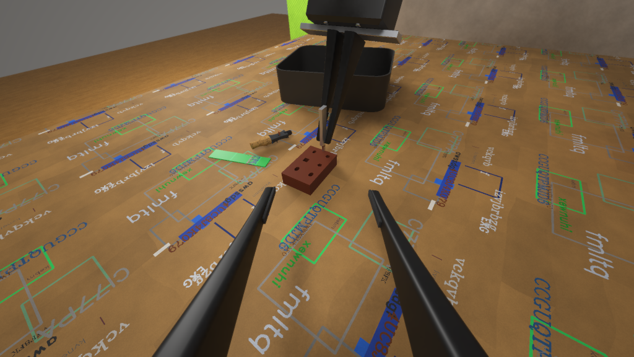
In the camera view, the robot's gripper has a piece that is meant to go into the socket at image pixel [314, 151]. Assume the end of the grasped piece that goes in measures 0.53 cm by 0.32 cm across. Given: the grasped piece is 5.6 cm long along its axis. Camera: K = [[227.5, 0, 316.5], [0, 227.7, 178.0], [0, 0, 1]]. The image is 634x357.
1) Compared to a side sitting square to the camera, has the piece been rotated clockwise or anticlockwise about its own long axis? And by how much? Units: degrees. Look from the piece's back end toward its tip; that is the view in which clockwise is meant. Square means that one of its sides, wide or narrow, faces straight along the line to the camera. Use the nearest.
Unclear from this view: somewhere between 91 degrees clockwise and 2 degrees clockwise. A closer look or another angle would help.
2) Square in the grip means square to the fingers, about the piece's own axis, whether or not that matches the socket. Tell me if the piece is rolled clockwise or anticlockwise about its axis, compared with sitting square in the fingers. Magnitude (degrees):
Unclear from this view: probably between 68 degrees clockwise and 21 degrees anticlockwise. I'd look again from closer, or from another side.
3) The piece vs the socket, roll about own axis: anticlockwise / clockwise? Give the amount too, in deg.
Hard to tell from this view: probably between 18 degrees clockwise and 71 degrees anticlockwise. A closer look or another angle would help.
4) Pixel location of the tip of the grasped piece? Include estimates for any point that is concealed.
(323, 150)
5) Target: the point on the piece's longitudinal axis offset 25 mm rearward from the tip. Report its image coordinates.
(323, 132)
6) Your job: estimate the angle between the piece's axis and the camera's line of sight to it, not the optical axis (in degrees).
53
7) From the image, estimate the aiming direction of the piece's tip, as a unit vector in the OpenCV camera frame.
[0.04, 0.72, 0.69]
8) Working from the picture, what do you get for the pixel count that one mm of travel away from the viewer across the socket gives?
0.5
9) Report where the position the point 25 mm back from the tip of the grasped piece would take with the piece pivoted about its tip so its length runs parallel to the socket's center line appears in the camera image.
(323, 132)
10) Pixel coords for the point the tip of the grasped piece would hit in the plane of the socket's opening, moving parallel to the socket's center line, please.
(323, 151)
